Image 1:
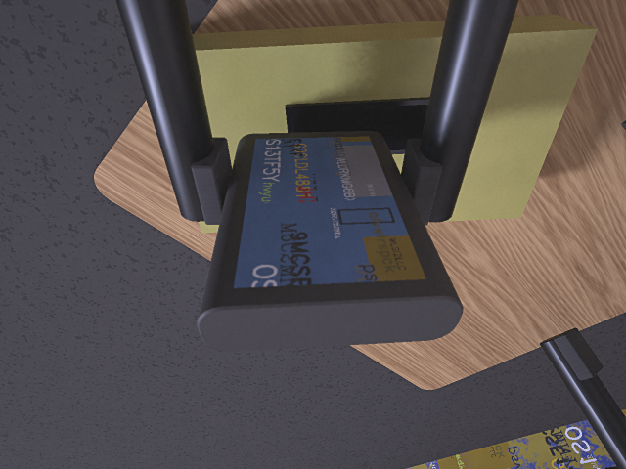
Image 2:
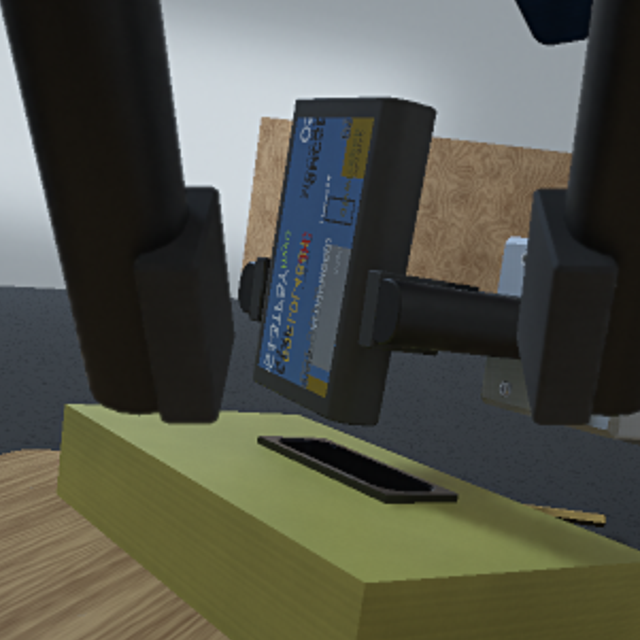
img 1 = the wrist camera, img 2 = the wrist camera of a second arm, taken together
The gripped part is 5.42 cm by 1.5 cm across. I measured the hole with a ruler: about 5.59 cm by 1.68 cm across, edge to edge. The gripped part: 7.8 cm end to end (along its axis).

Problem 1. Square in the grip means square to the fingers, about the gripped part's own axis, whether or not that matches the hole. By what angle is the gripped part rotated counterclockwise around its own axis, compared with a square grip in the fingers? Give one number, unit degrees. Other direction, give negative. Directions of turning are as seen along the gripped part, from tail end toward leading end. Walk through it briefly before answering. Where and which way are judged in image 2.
Across its leading end, its midline runs from (288, 399) to (333, 402)
Square in the fingers, that would run from (288, 399) to (333, 402)
So it's rolled about 0°
Answer: 0
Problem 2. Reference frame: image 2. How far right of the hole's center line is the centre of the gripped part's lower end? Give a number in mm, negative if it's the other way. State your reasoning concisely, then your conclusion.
Leading end at (311, 400), hole at (351, 462)
Gap along the axis ≈ 12.2 mm
Pushed straight in, it lands at (304, 444)
Its miss has a component of 48.9 px left
Scale that way ≈ 3.74 px/mm
Offset = 48.9 / 3.74 = 13.1 mm
Answer: -13.1
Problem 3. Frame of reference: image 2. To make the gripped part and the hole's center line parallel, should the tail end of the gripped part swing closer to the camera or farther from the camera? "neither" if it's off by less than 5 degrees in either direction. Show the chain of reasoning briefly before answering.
If it were straight, the gripped part would be seen about 82° from end-on
It's seen about 80° from end-on
Its tail end leans 82 - 80 = 2° closer to the camera, so its leading end points farther from the camera
Answer: neither
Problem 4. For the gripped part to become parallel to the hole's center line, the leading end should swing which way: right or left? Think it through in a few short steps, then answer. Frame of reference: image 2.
Leading end at (311, 400)
50 mm back along its center line: (342, 215)
If it were straight, that would be at (337, 215)
The difference has a component of 5.2 px right
At about 3.81 px/mm, that's 5.2 / 3.81 = 1.4 mm
Its tail end leans asin(1.4 / 50) = 2° that way, so its leading end points left
Answer: right
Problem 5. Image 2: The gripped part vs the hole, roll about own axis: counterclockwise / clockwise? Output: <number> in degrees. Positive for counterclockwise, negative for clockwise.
-3
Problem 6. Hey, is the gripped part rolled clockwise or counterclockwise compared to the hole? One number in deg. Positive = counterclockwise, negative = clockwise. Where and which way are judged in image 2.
-3
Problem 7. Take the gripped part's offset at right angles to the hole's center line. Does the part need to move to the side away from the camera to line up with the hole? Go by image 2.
No
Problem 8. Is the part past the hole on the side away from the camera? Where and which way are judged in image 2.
Yes
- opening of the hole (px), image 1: (365, 130)
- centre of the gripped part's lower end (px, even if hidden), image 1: (312, 151)
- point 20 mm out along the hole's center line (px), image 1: (372, 154)
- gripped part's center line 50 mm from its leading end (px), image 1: (322, 238)
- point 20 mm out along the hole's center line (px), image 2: (363, 387)
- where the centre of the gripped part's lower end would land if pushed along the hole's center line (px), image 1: (311, 136)
